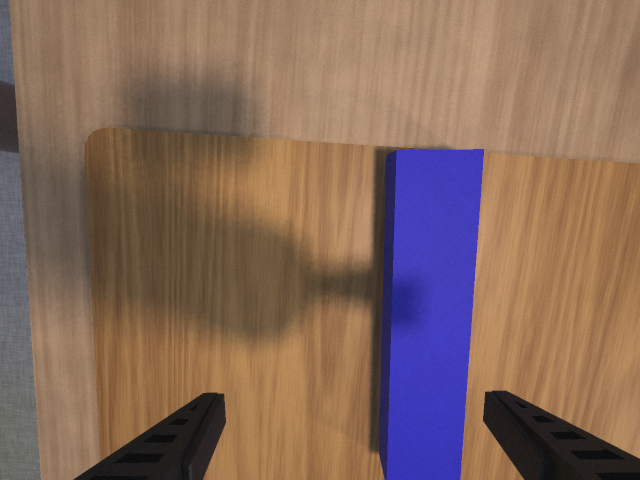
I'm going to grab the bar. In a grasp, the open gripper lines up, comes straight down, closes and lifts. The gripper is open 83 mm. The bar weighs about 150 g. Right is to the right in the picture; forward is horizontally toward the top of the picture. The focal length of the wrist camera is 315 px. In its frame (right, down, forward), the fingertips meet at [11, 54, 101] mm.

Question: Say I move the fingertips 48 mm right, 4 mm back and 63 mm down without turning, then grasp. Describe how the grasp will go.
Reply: It's held firmly, and lifts cleanly.

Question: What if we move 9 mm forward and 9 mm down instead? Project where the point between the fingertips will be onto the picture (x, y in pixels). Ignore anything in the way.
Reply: [352, 364]

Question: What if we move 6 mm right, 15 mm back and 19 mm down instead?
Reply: [364, 408]

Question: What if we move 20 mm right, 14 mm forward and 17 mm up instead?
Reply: [437, 403]

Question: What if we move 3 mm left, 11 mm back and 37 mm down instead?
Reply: [338, 373]

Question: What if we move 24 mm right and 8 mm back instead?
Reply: [428, 429]

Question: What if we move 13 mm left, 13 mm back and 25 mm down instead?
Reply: [316, 393]

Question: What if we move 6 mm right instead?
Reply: [373, 406]
